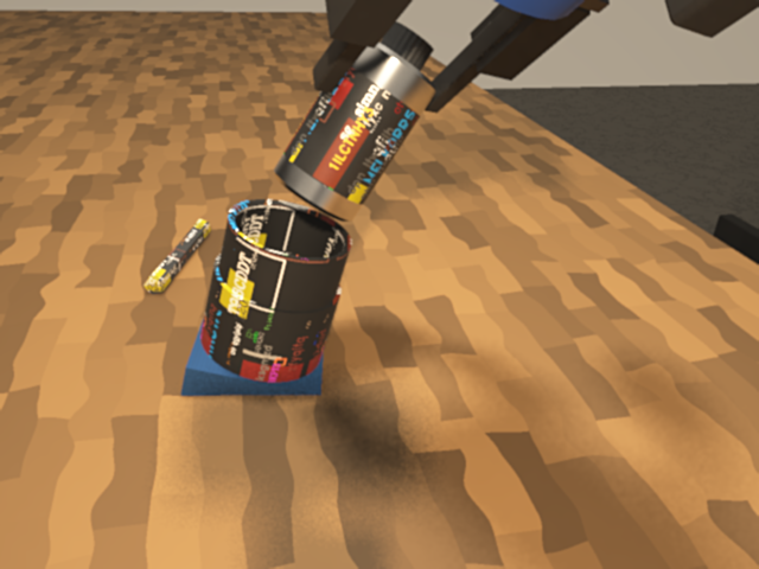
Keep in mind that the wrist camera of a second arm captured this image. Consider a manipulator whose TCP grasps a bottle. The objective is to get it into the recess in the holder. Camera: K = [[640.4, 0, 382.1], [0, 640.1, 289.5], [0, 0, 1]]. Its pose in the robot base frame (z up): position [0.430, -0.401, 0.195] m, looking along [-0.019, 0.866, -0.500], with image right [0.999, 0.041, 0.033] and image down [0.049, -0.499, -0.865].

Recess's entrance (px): (291,227)
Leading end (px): (311,198)
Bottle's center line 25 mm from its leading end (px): (341,151)
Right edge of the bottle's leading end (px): (346,220)
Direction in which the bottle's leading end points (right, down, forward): [-0.55, 0.81, 0.21]
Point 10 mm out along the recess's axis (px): (296,207)
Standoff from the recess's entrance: 14.4 mm
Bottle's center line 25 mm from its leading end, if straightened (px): (325,146)
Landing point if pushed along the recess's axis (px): (304,226)
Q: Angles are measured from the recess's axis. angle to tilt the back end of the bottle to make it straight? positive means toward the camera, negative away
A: +12.7°
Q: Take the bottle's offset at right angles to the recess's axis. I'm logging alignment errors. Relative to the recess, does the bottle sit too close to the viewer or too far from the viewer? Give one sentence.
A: It sits too far from the viewer.
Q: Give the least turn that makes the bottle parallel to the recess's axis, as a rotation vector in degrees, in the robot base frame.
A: [13, -17, -3]
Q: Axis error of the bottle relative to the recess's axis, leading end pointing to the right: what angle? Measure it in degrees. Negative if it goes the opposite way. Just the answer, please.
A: -17.1
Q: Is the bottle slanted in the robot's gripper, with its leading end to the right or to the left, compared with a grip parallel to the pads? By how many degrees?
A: 20.9 degrees left
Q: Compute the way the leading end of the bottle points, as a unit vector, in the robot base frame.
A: [-0.51, -0.25, -0.82]
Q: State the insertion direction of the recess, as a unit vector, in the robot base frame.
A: [-0.26, -0.02, -0.97]
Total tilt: 21.2 degrees
